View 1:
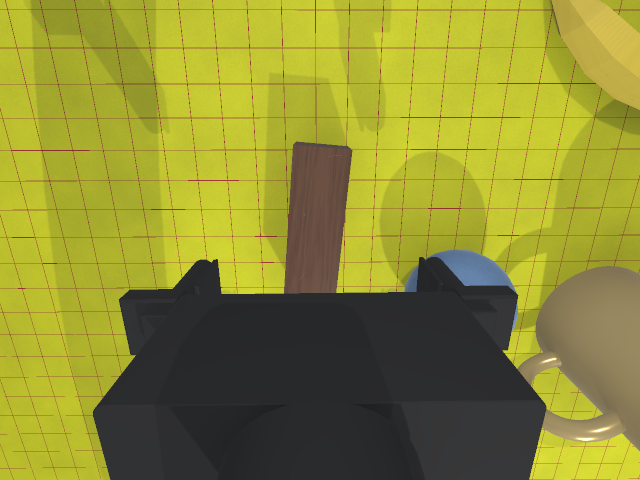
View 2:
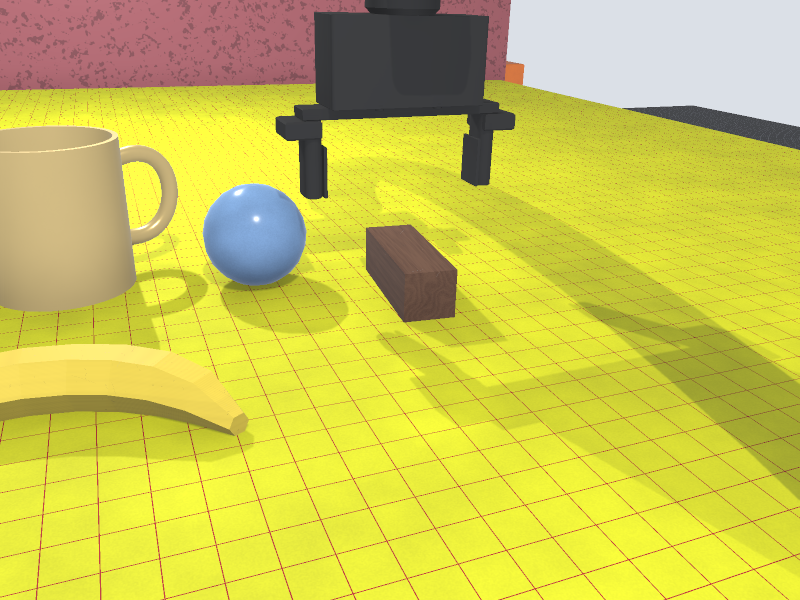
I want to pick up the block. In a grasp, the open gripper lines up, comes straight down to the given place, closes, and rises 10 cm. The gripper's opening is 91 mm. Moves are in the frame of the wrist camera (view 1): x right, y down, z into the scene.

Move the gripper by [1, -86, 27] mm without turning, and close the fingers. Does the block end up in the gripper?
No.

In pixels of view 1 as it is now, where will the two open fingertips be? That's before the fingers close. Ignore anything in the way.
[235, 111] and [404, 110]

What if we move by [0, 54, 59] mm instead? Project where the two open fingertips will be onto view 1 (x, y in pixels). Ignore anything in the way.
[246, 354] and [391, 352]

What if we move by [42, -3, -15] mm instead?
[311, 275] and [528, 273]
